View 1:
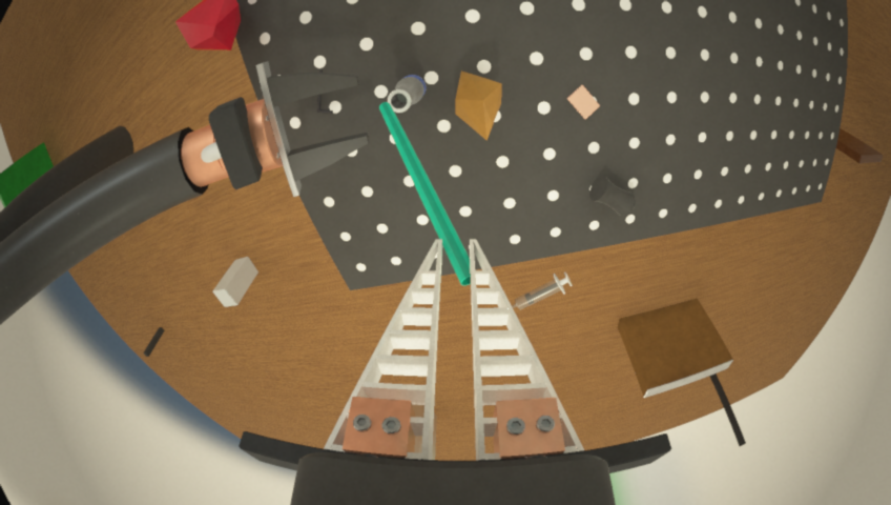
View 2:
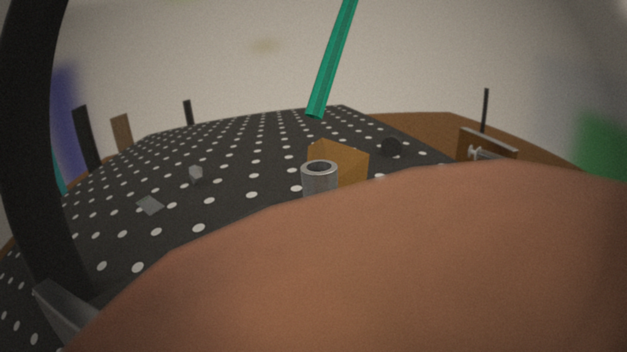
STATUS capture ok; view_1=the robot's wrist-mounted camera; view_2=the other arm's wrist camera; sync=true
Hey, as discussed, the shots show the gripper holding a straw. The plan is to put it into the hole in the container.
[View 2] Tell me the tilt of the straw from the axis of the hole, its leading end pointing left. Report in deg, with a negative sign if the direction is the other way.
20.2
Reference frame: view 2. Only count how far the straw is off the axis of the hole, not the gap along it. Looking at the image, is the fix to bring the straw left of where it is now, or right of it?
The fix is to bring it right.
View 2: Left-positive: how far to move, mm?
-1.3 mm
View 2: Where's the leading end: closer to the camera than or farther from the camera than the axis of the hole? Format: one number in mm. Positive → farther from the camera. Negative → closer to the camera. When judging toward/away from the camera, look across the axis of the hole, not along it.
-5.4
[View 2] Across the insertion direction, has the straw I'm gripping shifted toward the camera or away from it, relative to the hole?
It has shifted toward the camera.
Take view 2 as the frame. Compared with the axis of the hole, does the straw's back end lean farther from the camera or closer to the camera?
Farther
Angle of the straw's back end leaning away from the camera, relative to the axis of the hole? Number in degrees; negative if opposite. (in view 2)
23.4
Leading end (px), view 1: (385, 107)
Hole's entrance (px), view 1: (398, 101)
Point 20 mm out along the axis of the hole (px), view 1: (394, 105)
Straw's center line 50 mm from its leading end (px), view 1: (403, 144)
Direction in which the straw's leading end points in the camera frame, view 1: [-0.39, -0.78, 0.48]
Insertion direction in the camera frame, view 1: [0.00, -0.61, 0.79]
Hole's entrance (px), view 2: (318, 166)
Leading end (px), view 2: (313, 116)
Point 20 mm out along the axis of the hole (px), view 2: (316, 129)
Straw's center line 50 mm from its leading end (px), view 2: (340, 31)
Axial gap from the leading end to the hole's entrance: 27.9 mm
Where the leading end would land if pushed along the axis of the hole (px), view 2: (316, 170)
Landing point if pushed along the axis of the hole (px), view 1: (392, 100)
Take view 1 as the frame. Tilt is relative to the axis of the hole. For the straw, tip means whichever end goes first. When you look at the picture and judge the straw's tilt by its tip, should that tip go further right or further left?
The tip should go further right.
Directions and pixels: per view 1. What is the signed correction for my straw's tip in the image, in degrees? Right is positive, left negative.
22.9°
